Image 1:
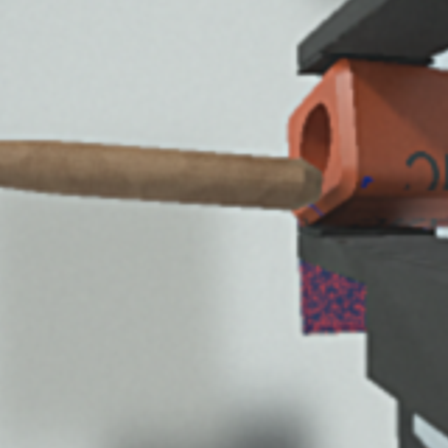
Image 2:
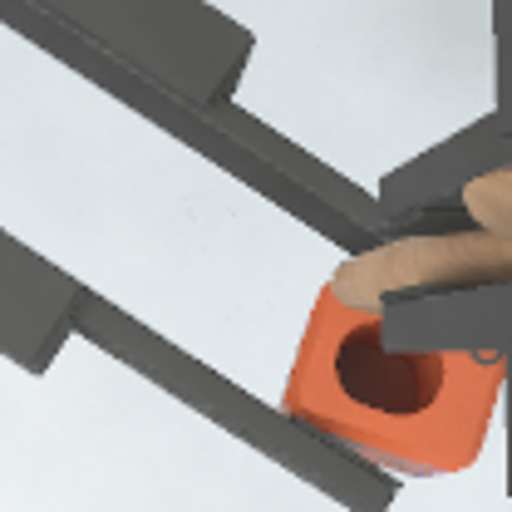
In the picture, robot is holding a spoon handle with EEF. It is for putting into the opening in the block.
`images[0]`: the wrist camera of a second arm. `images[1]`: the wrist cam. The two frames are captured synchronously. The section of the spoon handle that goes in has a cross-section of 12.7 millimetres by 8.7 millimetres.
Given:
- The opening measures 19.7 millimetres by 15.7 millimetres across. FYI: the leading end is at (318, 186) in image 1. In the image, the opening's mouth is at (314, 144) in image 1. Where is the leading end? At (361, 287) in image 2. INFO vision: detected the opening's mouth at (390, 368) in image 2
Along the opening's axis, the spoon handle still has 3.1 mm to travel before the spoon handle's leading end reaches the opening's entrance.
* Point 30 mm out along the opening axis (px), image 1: (167, 137)
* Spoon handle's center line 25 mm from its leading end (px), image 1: (184, 177)
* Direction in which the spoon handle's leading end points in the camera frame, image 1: [0.98, 0.07, 0.19]
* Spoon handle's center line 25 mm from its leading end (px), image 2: (392, 280)
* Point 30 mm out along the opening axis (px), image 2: (412, 347)
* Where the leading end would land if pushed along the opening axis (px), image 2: (360, 290)
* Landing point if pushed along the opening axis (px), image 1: (334, 187)
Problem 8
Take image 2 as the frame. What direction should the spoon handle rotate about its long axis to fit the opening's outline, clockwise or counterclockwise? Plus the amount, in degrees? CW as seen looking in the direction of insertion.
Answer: 2° clockwise
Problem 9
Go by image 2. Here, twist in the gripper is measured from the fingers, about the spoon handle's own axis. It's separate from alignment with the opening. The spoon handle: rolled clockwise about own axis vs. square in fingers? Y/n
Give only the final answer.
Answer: Yes
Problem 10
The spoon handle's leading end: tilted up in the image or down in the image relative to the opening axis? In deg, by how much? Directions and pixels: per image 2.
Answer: 7° up
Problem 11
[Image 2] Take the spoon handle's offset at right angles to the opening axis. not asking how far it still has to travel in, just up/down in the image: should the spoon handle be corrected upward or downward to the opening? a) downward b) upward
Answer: a
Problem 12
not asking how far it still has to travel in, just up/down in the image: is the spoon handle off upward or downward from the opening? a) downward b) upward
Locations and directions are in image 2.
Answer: b
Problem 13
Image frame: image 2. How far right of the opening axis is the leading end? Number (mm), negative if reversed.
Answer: -5
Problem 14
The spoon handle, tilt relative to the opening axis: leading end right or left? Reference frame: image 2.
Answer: Left
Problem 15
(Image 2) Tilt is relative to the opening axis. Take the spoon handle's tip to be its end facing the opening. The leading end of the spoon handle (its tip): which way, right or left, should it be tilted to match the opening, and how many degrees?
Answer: Right, 6°
